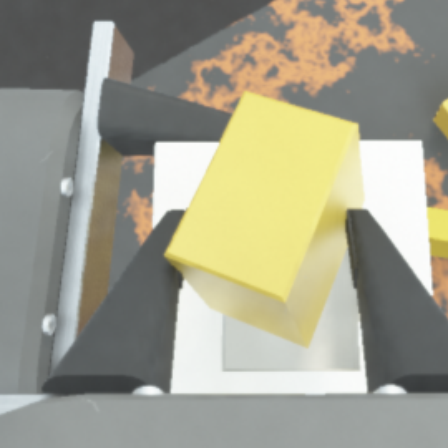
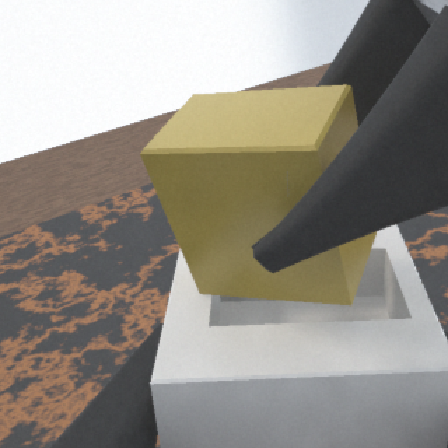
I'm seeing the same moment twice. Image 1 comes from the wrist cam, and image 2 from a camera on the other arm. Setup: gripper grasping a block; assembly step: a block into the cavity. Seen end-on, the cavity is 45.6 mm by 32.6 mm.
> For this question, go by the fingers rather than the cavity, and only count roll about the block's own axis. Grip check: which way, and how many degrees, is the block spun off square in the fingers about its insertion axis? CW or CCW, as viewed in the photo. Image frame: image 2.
CW 24°

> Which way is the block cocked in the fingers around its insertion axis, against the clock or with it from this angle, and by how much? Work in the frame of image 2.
With the clock, 24°

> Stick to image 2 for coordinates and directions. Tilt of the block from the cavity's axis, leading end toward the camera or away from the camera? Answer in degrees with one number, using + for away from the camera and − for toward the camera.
10

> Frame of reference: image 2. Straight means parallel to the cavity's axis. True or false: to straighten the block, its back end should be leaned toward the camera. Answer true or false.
false

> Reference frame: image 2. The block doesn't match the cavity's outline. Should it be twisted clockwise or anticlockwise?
anticlockwise

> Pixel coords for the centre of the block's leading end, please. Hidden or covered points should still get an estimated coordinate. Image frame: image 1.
(289, 254)

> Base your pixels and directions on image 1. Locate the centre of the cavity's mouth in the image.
(289, 272)

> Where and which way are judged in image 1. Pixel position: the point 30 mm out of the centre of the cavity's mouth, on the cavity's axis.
(293, 260)

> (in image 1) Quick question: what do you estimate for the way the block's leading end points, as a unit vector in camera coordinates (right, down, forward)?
[0.17, 0.48, 0.86]

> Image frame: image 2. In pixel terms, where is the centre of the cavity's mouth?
(305, 283)

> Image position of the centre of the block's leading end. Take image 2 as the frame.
(289, 265)

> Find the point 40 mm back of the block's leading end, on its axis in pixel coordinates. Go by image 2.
(246, 118)

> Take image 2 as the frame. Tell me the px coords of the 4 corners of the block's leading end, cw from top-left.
(240, 233), (373, 237), (349, 305), (204, 294)

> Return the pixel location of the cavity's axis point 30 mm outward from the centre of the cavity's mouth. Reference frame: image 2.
(306, 169)

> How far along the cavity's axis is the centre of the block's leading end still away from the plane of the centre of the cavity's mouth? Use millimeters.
5.3 mm

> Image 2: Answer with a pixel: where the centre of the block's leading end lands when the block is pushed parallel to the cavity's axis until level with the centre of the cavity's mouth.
(290, 284)

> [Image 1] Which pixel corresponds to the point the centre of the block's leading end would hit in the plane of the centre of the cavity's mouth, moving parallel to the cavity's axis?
(288, 256)
